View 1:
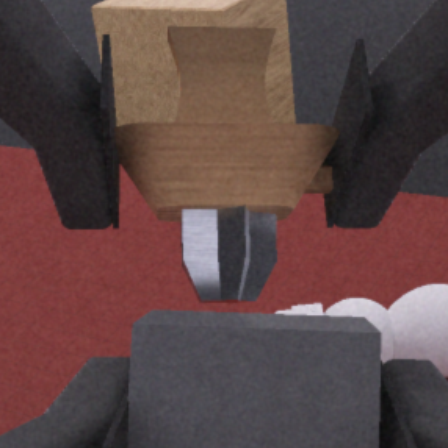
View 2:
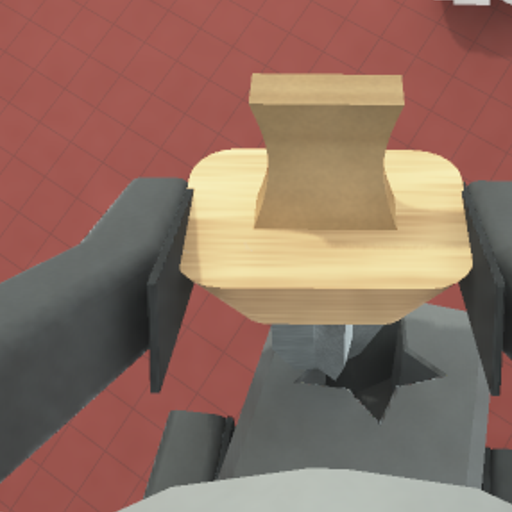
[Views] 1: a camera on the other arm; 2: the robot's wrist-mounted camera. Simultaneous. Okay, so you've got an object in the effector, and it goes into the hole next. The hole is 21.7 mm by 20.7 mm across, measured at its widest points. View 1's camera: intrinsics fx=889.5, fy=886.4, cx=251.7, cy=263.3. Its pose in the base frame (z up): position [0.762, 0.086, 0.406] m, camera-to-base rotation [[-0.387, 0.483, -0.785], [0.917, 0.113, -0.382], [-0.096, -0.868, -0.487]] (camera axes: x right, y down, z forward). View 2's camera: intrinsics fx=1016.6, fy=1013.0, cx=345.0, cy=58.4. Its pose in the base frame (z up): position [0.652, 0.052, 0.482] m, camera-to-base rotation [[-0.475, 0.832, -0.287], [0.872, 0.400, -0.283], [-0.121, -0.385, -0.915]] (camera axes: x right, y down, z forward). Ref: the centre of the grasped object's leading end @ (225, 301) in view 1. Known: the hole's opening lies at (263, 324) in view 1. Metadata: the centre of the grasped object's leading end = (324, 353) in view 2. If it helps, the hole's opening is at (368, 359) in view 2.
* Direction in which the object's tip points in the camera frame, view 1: [0.02, 0.99, -0.11]
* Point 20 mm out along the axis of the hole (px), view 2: (381, 262)
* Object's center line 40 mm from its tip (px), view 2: (326, 139)
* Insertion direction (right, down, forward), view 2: [-0.08, 0.85, 0.52]
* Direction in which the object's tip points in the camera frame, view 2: [-0.02, 0.85, 0.53]
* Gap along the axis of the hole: 3.5 mm
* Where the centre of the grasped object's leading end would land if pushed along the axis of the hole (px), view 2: (322, 369)
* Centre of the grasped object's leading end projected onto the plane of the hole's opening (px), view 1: (224, 321)
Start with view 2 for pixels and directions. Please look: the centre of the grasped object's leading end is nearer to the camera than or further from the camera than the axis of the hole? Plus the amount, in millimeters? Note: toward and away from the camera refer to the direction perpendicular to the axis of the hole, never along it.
Nearer, 3.2 mm
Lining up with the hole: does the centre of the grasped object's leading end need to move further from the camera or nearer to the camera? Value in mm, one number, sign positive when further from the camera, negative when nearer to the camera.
+3.2
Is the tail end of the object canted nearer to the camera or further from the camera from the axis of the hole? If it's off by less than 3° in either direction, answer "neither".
neither
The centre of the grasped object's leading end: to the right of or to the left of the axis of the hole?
Left
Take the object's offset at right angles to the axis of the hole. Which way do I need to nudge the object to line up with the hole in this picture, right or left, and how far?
Right, 6.8 mm
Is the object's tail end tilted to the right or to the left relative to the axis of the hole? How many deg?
Left, 4°
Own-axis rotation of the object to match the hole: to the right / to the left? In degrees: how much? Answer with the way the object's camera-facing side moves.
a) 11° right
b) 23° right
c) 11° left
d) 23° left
c
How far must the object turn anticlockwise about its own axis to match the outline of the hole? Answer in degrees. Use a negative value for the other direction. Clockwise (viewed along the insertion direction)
-11
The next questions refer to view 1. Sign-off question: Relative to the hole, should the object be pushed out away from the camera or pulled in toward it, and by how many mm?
Out away from the camera, 3.2 mm
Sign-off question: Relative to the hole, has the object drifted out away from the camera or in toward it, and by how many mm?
In toward the camera, 3.2 mm
